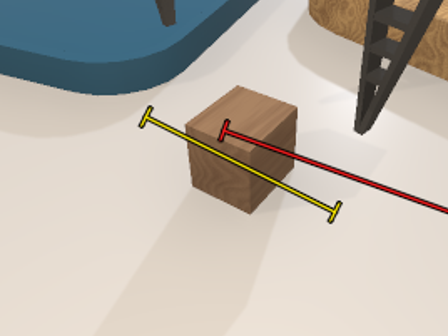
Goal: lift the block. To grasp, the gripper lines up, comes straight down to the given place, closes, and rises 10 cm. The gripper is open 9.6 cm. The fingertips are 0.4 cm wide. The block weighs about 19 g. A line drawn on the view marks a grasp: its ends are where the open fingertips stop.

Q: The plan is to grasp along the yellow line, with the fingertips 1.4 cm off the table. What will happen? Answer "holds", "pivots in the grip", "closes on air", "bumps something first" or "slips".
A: holds
